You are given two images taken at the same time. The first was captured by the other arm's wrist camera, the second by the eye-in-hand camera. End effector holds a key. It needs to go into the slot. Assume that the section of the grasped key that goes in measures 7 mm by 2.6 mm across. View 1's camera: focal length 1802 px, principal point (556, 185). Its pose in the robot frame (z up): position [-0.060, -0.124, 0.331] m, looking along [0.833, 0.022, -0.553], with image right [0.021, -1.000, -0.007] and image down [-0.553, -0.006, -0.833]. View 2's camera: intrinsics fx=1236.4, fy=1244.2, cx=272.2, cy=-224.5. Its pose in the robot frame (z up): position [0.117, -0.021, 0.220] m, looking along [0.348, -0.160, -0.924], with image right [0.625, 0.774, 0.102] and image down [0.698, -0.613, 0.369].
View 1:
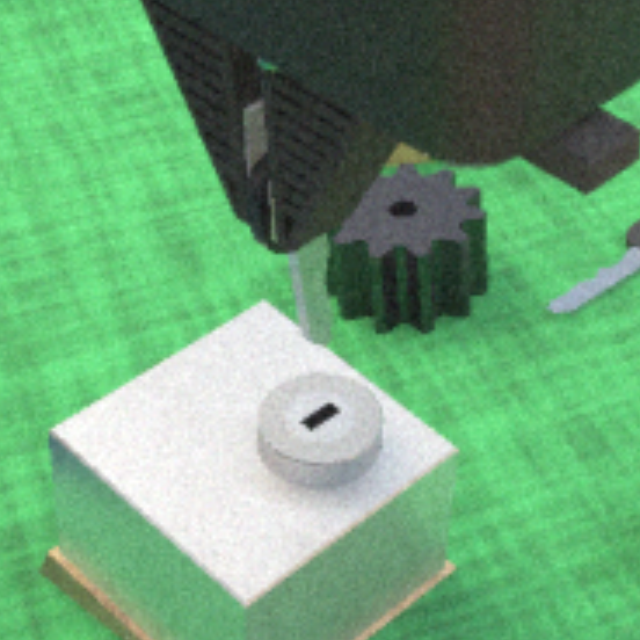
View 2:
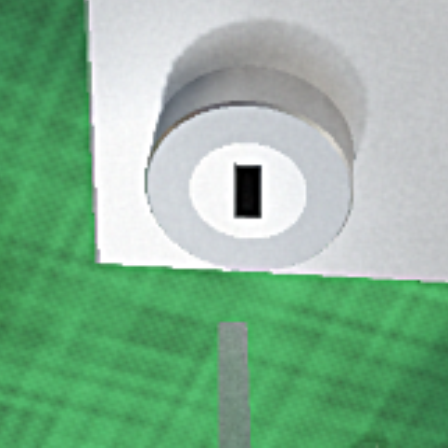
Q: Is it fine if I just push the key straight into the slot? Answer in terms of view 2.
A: Not yet. Tilt the key's back end 5° left and 6° away from the camera, pivoting on its tip. Then guide it straight in.
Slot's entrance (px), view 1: (320, 416)
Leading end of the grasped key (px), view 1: (322, 340)
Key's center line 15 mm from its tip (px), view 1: (312, 279)
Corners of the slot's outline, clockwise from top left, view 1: (299, 422), (329, 401), (341, 411), (311, 431)
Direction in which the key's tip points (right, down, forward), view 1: [0.03, 0.76, 0.65]
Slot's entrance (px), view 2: (248, 191)
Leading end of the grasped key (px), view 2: (232, 331)
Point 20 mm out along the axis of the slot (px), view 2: (232, 332)
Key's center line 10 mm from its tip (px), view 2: (234, 411)
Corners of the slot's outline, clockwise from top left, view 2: (233, 162), (263, 164), (262, 219), (233, 218)
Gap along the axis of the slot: 20 mm
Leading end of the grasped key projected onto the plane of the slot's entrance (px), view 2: (248, 189)
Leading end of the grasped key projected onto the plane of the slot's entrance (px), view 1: (319, 417)
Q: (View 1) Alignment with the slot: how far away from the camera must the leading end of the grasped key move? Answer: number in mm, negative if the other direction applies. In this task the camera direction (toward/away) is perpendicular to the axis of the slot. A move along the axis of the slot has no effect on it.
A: 0
